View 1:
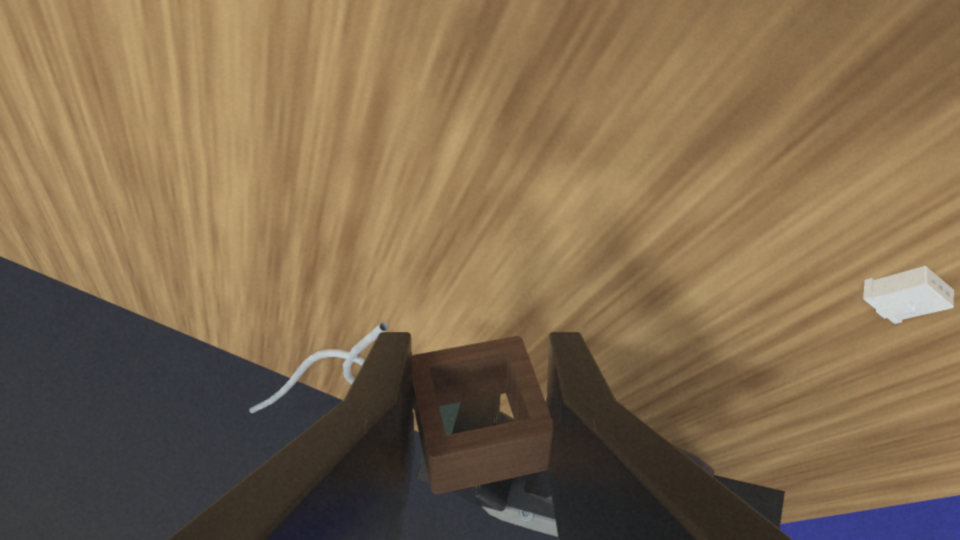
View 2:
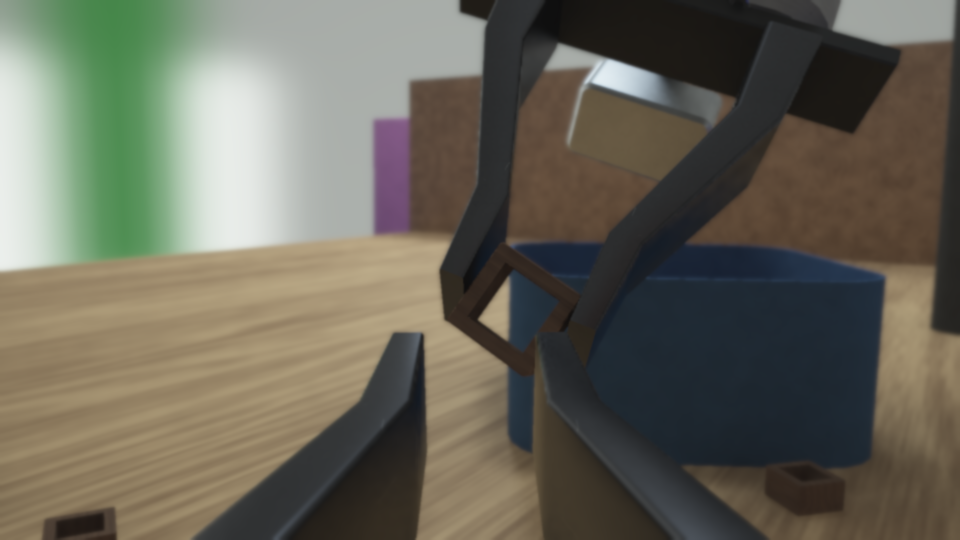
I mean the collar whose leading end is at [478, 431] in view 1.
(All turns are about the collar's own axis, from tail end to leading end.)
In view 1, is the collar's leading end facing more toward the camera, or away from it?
Away
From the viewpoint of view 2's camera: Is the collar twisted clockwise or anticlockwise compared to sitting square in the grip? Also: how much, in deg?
Clockwise, 14 degrees
